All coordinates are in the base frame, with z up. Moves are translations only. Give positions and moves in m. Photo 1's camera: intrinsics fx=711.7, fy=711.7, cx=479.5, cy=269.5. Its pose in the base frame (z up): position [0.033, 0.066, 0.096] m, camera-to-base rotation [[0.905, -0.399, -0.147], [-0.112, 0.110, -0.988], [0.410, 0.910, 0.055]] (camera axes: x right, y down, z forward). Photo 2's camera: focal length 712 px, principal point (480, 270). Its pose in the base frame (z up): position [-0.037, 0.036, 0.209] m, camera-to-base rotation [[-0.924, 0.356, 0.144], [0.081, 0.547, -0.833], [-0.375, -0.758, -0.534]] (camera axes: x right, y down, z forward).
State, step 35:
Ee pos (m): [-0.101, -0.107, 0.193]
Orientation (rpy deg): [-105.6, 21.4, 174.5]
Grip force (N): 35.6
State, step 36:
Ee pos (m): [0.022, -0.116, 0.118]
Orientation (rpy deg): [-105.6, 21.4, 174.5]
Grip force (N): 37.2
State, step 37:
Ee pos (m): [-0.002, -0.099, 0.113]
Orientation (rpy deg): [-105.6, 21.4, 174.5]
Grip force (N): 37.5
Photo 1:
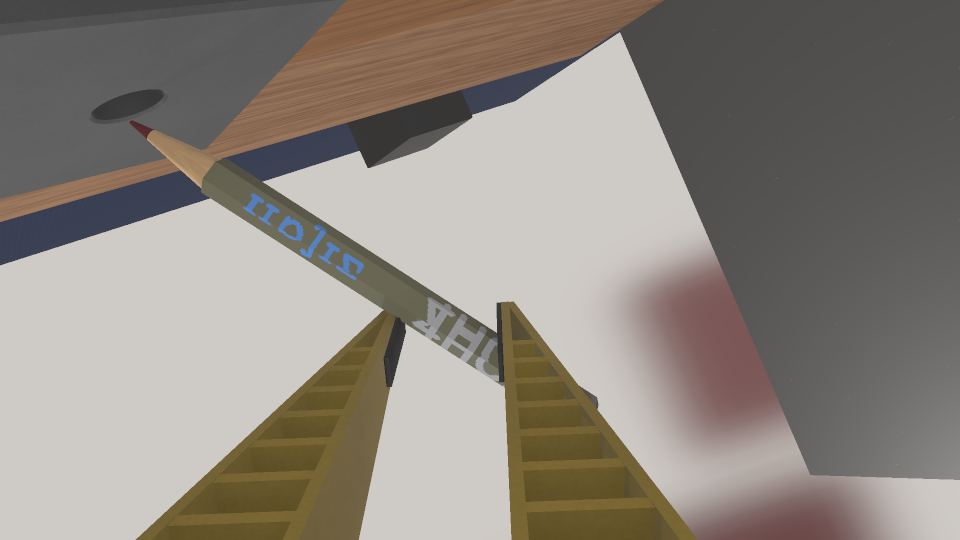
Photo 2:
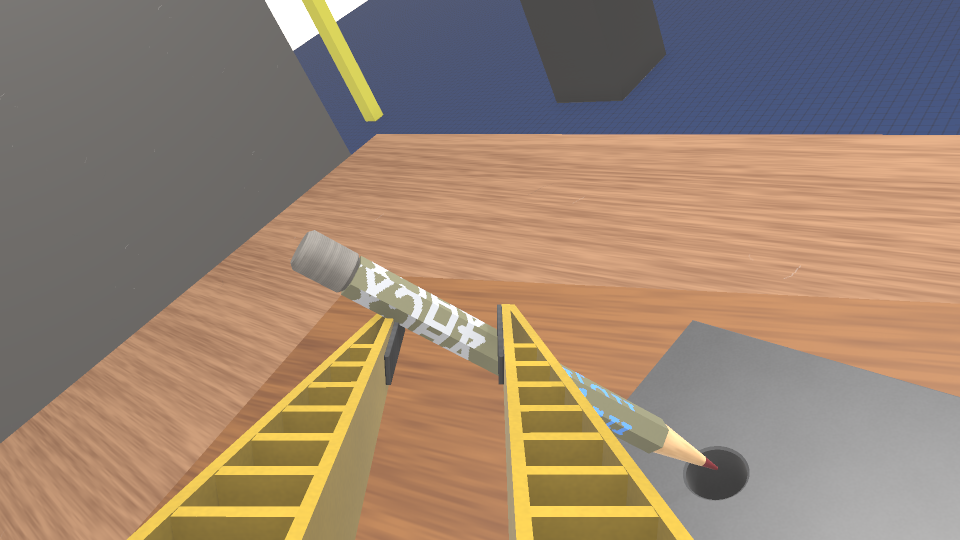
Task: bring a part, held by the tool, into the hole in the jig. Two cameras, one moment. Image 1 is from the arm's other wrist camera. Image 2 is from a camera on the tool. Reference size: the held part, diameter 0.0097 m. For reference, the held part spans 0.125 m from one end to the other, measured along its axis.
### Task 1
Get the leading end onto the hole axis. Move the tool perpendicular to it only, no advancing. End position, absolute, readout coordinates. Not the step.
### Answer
[-0.002, -0.101, 0.113]
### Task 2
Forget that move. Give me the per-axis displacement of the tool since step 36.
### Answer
[-0.024, 0.017, -0.005]
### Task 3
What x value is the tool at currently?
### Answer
-0.002
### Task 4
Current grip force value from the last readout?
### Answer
37.5 N
